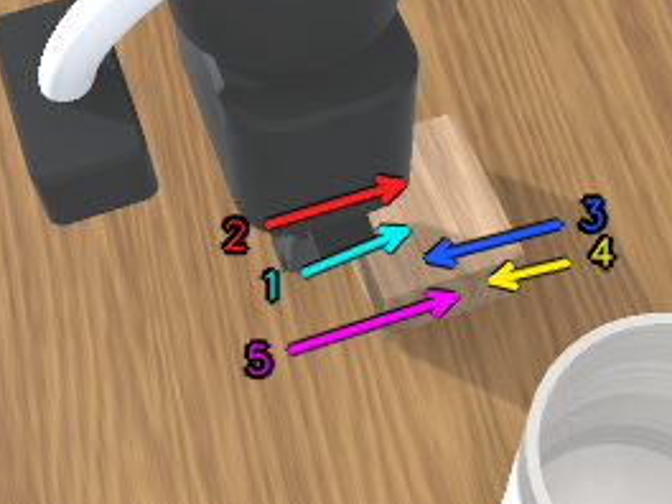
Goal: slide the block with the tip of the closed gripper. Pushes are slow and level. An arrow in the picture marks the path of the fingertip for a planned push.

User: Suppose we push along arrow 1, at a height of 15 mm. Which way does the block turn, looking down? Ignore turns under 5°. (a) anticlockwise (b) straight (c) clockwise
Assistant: b
